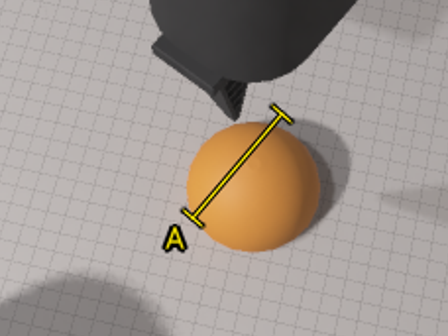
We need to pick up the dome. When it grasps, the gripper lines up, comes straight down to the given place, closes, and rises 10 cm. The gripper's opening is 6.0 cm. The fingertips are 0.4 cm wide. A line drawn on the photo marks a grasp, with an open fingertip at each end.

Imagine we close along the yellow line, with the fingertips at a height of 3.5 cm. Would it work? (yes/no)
no
